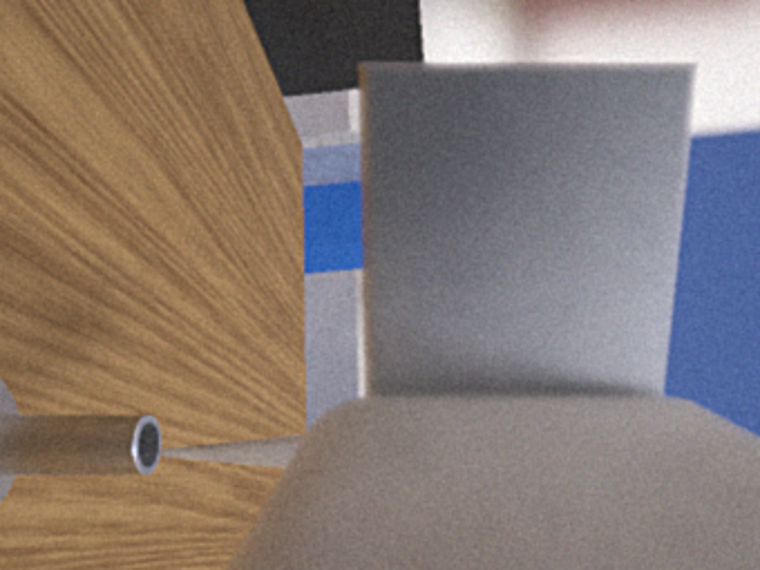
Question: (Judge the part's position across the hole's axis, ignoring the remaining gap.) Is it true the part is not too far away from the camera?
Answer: Yes
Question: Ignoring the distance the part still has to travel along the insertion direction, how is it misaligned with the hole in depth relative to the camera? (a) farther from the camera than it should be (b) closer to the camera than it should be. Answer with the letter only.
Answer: b
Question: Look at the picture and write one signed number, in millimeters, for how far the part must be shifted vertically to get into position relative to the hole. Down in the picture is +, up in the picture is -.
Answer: -2.2 mm
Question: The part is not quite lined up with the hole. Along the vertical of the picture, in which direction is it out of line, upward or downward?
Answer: Downward
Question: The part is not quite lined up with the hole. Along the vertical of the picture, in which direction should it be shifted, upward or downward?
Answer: Upward
